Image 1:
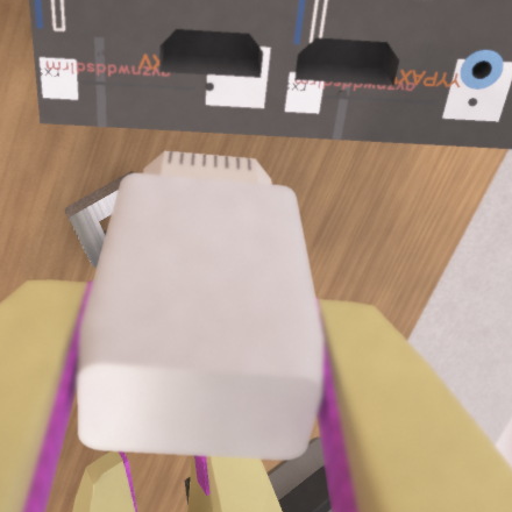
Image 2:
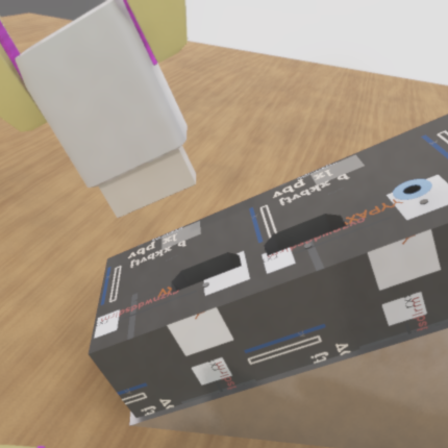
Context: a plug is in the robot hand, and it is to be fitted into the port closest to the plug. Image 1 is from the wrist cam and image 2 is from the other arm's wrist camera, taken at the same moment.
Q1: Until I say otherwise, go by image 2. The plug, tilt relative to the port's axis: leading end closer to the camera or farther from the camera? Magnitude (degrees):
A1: 0°
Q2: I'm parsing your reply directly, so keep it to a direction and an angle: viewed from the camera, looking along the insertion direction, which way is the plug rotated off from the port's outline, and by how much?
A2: clockwise 2°
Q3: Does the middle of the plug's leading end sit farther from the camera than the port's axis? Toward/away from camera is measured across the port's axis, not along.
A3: No
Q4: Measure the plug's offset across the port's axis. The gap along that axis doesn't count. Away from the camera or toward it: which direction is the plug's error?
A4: Toward the camera.
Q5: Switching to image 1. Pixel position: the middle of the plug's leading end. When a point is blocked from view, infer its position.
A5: (207, 177)
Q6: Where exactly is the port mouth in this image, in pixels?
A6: (211, 53)
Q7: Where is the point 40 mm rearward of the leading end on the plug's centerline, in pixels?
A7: (199, 382)
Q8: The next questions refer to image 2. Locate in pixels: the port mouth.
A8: (205, 270)
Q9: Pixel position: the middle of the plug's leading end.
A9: (157, 193)
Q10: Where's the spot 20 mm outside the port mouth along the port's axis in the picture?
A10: (177, 217)
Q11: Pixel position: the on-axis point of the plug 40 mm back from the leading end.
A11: (76, 43)
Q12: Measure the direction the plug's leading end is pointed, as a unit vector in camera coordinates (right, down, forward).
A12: [0.46, 0.75, 0.48]
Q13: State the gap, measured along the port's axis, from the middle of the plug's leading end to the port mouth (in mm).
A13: 33 mm
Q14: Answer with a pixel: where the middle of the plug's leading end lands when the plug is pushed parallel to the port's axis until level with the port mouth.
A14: (208, 288)
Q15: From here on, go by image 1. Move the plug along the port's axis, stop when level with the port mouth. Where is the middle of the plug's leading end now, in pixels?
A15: (211, 94)
